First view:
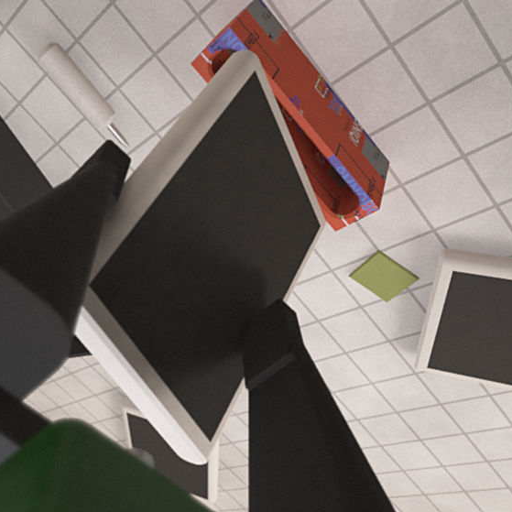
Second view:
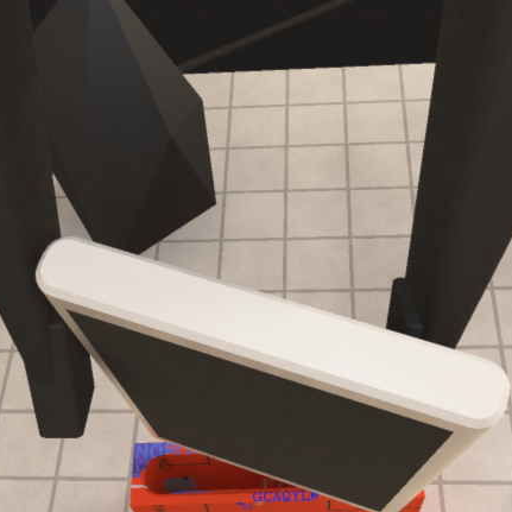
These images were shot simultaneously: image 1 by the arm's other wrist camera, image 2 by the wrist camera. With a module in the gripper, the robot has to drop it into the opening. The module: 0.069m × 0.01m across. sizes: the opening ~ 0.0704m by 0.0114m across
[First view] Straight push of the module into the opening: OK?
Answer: No. Tilt the module's tail end 4° to the right and 11° toward the viewer, pivoting on its leading end. Roll it 21° anticlockwise, as seen from its tail end. Then push it straight in.
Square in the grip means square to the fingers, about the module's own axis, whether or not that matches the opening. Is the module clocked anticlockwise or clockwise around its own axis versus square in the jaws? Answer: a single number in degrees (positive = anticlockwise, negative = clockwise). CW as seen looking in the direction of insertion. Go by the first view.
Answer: -20
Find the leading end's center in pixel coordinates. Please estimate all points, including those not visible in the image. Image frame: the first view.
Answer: (282, 147)
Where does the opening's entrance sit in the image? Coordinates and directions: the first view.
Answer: (287, 138)
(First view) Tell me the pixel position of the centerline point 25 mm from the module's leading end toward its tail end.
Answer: (251, 197)
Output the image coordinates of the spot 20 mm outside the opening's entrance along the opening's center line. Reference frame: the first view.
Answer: (271, 169)
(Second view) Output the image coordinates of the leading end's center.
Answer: (273, 459)
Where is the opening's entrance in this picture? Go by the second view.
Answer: (274, 469)
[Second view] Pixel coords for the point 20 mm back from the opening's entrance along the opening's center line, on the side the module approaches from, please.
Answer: (270, 437)
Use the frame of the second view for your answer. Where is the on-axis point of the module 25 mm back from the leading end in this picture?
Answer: (271, 437)
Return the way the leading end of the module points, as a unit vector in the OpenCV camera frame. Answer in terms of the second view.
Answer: [0.07, 0.30, 0.95]
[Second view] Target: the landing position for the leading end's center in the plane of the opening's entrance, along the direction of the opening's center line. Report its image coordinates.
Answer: (274, 468)
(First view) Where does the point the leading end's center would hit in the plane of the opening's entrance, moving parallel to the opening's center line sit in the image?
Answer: (287, 138)
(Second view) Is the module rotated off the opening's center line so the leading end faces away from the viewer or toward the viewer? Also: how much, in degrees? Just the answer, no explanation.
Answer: 12° away
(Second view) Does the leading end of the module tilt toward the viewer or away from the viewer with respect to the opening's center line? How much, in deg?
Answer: 12° away
